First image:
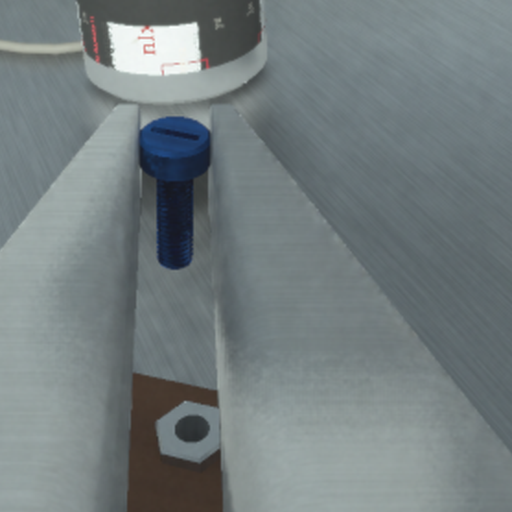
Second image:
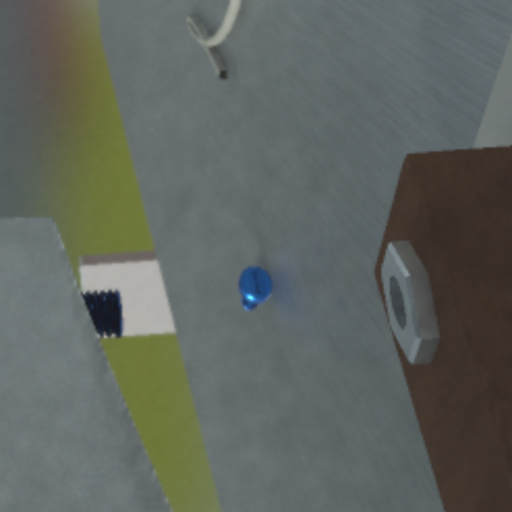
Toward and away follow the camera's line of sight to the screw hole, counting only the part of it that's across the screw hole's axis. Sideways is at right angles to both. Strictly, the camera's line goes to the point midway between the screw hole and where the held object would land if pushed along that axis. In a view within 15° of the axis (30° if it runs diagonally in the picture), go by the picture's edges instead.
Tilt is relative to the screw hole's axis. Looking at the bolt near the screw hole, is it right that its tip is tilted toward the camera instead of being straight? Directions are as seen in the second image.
No
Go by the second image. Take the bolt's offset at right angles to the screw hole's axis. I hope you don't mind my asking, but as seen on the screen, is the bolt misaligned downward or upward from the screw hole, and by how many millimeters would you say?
Upward, 1 mm
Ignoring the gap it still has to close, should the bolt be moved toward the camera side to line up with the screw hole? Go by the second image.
Yes
